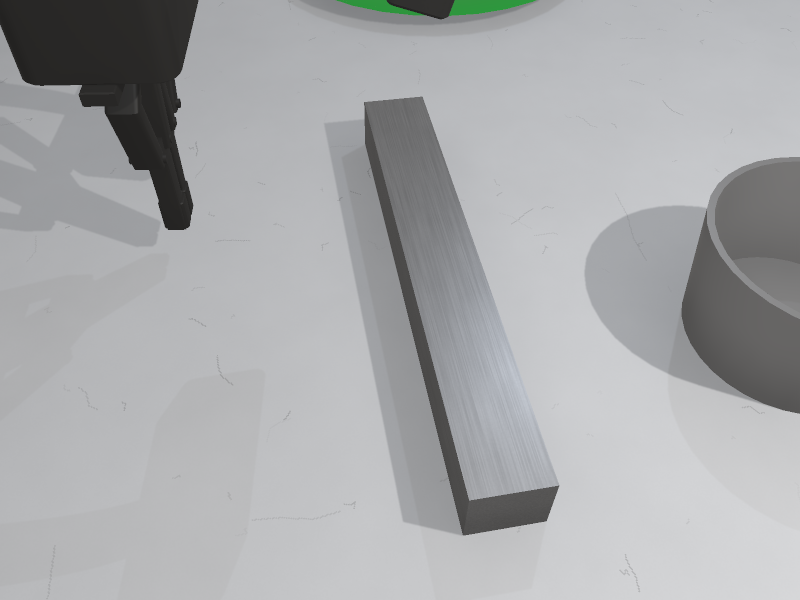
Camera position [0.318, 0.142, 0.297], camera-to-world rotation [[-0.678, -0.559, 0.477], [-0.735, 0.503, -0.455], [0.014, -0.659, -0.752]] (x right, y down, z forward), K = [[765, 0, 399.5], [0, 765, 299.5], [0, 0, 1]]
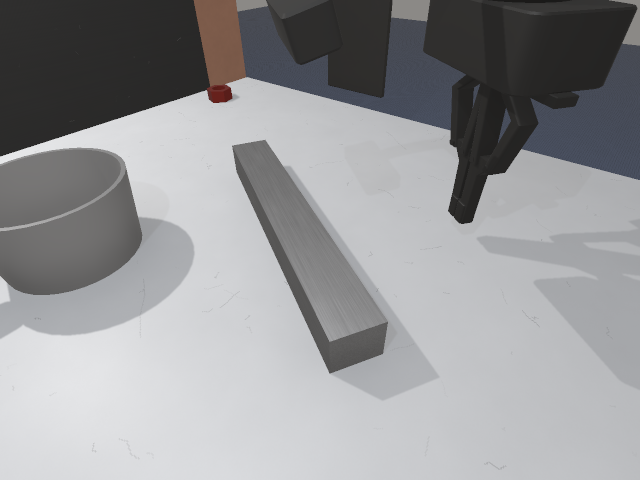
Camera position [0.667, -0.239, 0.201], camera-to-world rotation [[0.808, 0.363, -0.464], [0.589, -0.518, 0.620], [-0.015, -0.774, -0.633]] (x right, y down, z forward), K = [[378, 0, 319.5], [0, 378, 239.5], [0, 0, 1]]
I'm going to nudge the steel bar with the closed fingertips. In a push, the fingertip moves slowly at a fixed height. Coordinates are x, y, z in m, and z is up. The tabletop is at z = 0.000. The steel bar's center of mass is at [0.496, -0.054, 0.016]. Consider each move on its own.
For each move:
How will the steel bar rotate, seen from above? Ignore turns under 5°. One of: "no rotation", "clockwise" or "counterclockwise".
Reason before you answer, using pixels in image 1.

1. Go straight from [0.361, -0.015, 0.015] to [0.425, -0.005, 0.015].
Center of mass: [438, 273]
Path: [607, 505] to [473, 418]
Looking along the push, its line passes 0.059 m left of the center of mass.
Pushing on the left turns it clockwise.
Answer: clockwise

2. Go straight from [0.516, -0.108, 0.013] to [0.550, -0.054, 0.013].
Center of mass: [438, 273]
Path: [481, 209] to [368, 222]
Looking along the push, its line passes 0.045 m right of the center of mass.
Pushing on the right turns it counterclockwise.
Answer: counterclockwise

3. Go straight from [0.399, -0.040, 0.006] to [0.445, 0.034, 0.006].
Center of mass: [438, 273]
Path: [566, 421] to [375, 451]
Looking along the push, its line passes 0.090 m left of the center of mass.
Pushing on the left turns it clockwise.
Answer: clockwise
